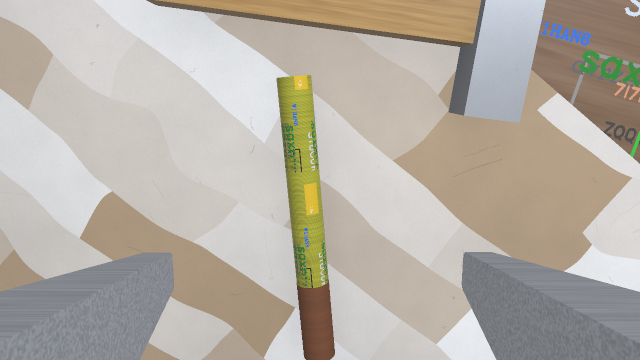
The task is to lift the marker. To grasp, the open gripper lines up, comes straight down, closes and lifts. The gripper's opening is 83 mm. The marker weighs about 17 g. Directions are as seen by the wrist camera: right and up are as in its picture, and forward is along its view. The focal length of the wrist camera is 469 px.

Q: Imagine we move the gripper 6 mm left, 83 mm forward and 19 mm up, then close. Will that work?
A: No.
